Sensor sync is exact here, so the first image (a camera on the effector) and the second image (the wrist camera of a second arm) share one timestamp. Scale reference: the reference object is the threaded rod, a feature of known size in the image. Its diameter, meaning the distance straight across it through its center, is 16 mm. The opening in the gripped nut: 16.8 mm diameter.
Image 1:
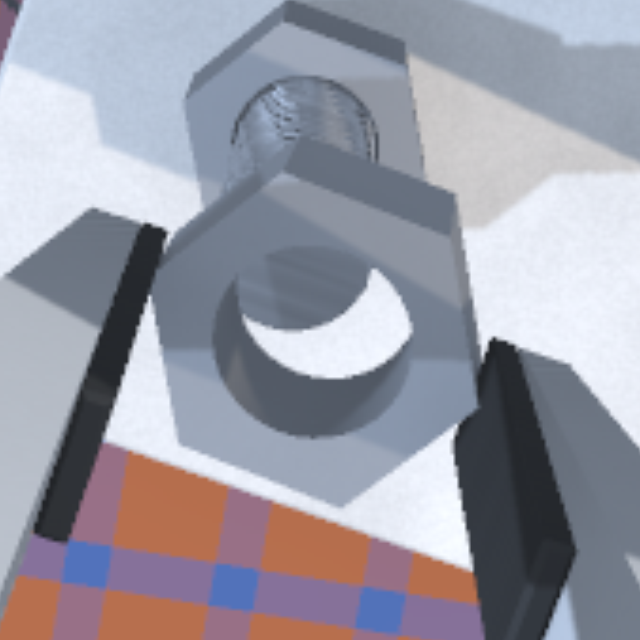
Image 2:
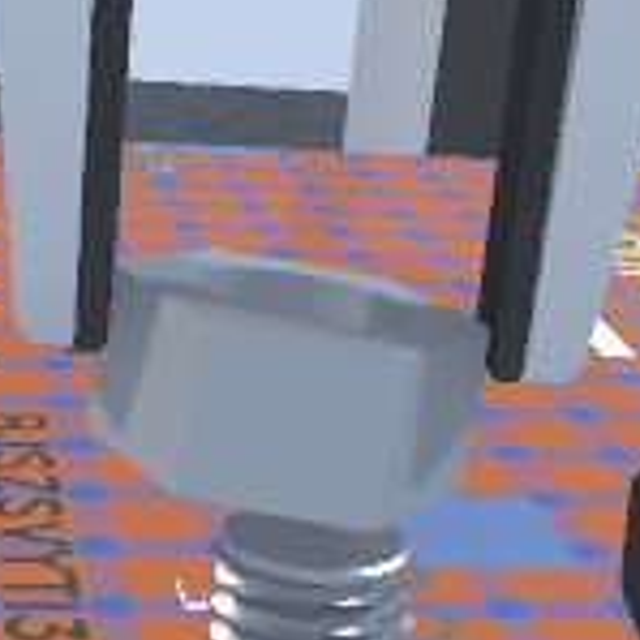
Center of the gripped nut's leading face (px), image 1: [328, 289]
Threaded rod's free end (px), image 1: [291, 255]
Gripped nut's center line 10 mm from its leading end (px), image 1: [316, 327]
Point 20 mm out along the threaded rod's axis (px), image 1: [281, 336]
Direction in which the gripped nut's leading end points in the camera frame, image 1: [0.10, -0.16, 0.98]
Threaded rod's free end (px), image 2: [313, 535]
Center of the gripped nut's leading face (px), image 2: [272, 463]
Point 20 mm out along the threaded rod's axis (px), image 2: [340, 290]
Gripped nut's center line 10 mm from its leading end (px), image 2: [295, 341]
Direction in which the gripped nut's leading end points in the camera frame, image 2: [-0.17, 0.94, 0.29]
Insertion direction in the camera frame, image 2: [-0.09, 0.95, 0.29]
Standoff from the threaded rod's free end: 6 mm
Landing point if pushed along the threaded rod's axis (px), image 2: [265, 531]
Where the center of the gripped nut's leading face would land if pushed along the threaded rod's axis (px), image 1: [330, 268]
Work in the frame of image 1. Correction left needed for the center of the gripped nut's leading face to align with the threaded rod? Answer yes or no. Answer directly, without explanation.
Yes
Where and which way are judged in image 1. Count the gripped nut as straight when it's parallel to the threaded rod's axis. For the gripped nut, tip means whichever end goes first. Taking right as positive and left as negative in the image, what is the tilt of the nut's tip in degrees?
4.6°
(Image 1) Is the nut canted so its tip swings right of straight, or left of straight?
Right
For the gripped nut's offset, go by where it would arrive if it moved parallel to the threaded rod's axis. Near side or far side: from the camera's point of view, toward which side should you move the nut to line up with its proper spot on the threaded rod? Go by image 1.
Near side
